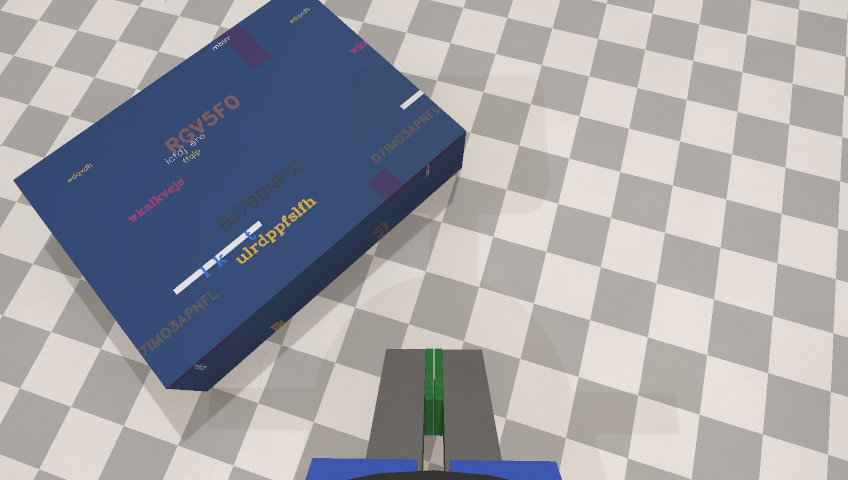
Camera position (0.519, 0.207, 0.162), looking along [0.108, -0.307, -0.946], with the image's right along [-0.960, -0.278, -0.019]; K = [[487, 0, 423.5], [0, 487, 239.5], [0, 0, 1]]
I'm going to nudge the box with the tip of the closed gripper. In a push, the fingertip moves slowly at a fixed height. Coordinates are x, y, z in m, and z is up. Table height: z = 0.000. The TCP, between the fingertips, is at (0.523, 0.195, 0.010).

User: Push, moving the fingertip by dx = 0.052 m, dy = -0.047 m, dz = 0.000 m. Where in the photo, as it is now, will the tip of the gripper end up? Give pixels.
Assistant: (325, 185)

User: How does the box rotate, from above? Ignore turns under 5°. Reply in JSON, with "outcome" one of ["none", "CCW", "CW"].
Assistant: {"outcome": "CCW"}

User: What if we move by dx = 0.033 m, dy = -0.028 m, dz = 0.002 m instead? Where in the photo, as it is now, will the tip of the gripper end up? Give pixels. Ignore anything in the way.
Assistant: (358, 250)

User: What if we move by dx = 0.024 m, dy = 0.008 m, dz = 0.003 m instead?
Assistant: (347, 368)

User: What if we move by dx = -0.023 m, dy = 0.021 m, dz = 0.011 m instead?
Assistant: (496, 465)

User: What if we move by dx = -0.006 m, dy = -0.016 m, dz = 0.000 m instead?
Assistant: (466, 320)

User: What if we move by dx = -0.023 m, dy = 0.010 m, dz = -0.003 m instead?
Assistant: (498, 420)
